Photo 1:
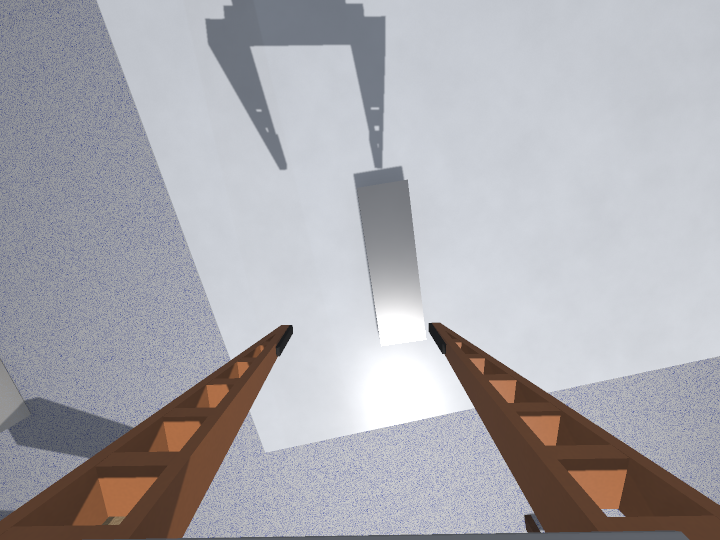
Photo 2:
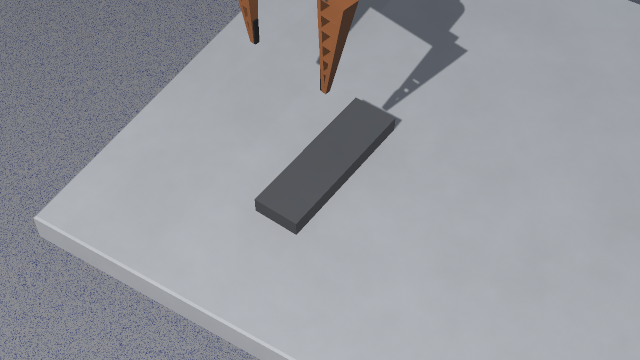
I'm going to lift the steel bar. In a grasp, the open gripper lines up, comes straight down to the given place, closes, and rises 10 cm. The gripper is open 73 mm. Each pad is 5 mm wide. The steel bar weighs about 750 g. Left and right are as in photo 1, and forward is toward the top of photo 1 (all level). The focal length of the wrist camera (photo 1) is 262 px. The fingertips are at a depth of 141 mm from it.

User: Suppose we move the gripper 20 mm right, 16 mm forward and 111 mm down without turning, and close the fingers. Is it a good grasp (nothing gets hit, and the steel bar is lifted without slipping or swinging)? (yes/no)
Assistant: yes
